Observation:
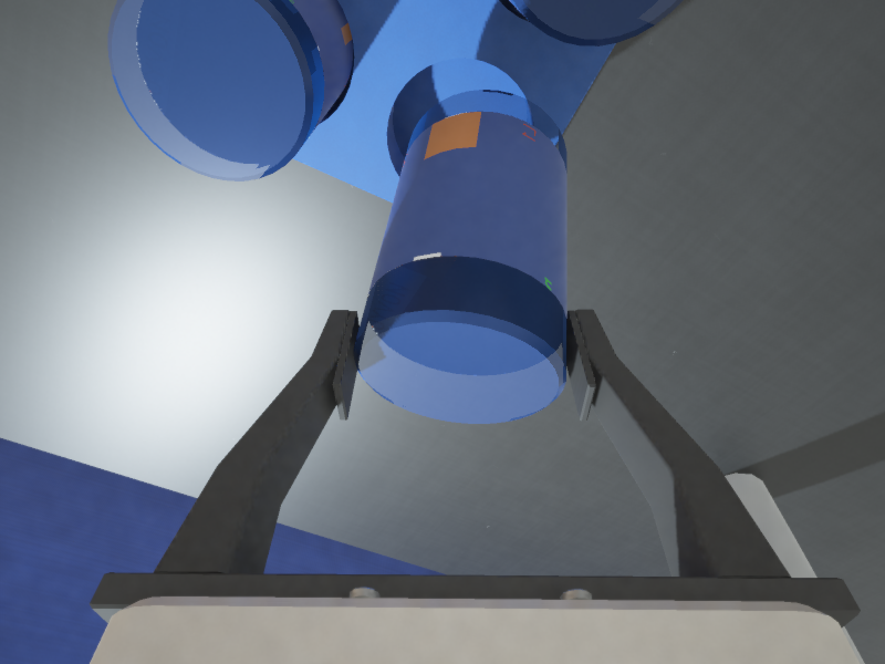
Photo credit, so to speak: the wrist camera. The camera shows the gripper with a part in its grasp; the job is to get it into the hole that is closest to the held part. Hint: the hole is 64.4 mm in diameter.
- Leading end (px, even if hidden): (486, 161)
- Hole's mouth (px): (460, 140)
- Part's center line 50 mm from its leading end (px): (473, 259)
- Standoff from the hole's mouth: 36.9 mm
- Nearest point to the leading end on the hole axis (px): (461, 169)
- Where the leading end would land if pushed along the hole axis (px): (482, 132)

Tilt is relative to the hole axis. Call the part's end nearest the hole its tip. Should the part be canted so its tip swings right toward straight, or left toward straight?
Left

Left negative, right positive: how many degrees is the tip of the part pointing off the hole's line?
9°

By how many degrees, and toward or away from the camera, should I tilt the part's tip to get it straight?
18 degrees, away from the camera.

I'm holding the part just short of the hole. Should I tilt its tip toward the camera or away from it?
Away from the camera.

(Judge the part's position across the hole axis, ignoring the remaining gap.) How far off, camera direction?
1.9 mm too close to the camera.

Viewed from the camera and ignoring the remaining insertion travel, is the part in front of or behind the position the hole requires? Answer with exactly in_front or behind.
in_front
